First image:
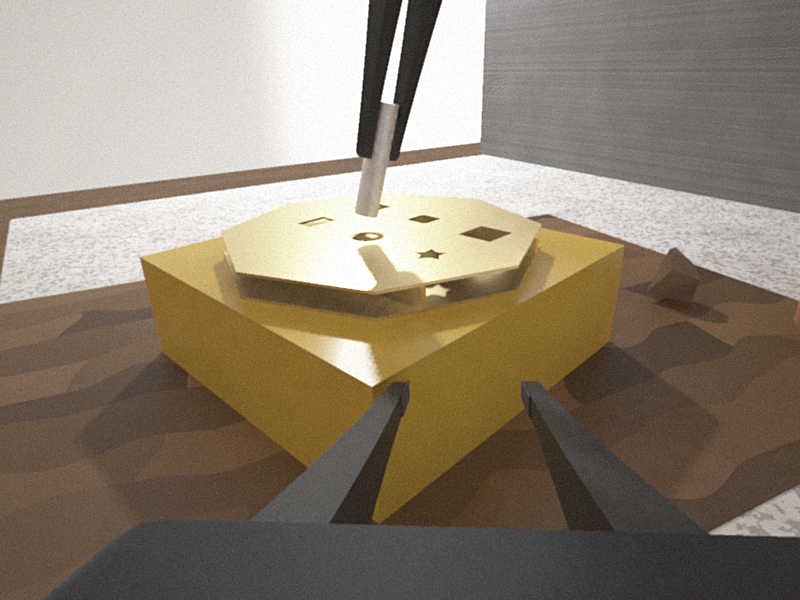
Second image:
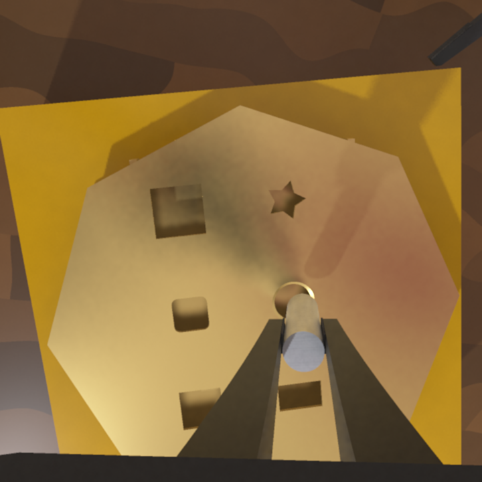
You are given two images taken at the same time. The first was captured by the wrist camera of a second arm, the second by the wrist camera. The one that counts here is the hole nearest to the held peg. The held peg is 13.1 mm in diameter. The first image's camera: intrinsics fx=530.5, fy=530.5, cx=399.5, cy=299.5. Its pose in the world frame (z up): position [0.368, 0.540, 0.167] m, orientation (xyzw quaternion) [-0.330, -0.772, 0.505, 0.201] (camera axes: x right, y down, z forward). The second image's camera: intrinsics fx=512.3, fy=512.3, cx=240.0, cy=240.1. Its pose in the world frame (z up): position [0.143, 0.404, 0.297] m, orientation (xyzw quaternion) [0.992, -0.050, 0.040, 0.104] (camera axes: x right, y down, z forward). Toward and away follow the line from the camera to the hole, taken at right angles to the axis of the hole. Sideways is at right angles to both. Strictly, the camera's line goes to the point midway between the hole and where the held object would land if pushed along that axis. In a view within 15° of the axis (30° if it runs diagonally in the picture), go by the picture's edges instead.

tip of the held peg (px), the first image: (366,214)
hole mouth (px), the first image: (367,236)
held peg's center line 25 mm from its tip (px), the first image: (374,168)
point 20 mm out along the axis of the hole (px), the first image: (365,201)
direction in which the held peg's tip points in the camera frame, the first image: [-0.20, 0.91, 0.35]
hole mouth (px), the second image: (293,302)
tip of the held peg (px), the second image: (302,308)
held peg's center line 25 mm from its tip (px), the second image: (302,324)
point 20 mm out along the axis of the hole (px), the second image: (302,317)
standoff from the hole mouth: 13 mm
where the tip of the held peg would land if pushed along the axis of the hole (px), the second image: (296,299)
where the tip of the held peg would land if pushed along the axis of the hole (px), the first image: (367,237)

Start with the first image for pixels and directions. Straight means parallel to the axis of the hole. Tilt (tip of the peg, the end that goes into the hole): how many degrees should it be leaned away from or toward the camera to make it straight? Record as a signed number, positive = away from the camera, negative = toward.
2°

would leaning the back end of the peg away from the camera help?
no

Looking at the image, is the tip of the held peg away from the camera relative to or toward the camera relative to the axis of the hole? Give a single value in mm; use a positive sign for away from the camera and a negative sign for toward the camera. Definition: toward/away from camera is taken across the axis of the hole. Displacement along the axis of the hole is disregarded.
-2

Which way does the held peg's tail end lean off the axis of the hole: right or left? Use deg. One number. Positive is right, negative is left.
13

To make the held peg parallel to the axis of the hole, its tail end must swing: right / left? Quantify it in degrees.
13° left

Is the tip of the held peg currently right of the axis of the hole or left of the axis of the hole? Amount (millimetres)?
0 mm

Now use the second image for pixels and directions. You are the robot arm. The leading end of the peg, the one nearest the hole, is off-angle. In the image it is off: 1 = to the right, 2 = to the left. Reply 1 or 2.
1

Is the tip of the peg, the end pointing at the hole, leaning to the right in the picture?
Yes
